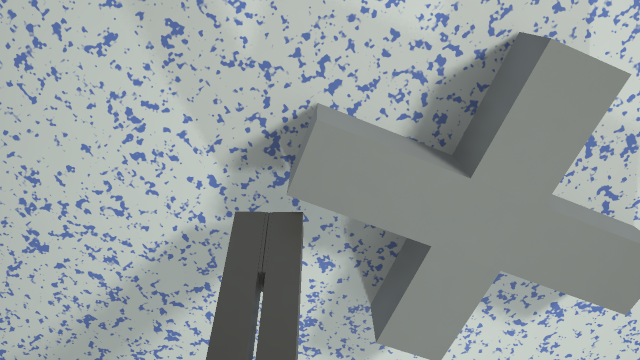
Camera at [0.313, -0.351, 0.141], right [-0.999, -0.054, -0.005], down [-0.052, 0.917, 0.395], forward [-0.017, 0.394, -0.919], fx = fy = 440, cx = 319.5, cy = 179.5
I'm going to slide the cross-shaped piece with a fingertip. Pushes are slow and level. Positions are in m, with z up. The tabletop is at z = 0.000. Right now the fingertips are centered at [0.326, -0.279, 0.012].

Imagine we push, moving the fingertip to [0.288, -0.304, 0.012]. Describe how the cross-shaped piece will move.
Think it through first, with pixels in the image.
The push goes from [270, 222] to [395, 160].
In the image, it goes mostly right.
The center of mass is at [475, 211]. Projected to the push's height, it's at [478, 214].
The push's line passes above the center of mass.
Pushing right, above the center of mass, turns it clockwise.
Answer: It slides, and turns clockwise by about 25° (seen from above).
